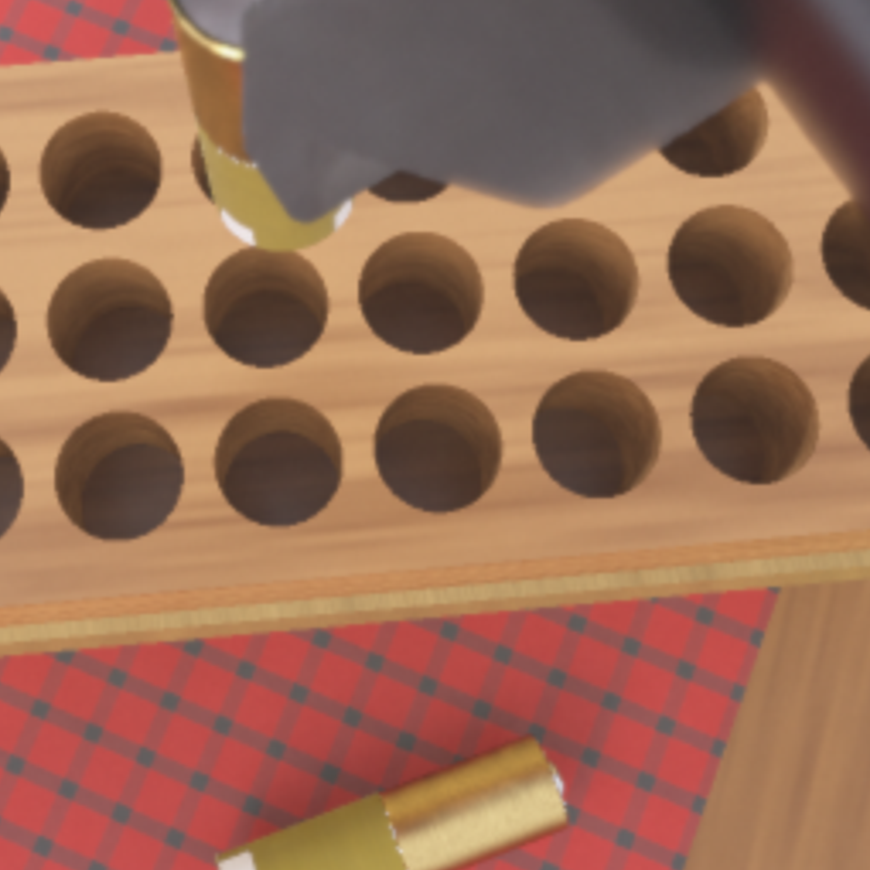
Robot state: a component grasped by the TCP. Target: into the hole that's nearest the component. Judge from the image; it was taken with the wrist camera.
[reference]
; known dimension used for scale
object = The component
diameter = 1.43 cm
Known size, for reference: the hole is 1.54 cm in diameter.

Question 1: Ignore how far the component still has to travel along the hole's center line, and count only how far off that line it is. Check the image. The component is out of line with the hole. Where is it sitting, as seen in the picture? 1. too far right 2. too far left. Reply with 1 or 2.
1
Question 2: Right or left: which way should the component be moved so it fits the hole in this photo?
left
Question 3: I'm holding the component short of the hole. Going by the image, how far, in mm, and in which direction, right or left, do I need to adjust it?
3 mm, left
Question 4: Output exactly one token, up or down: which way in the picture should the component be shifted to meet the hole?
down
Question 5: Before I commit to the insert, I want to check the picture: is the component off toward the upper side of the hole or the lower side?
It's off toward the upper side in the picture.
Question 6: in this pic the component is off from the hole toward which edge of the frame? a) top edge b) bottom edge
a
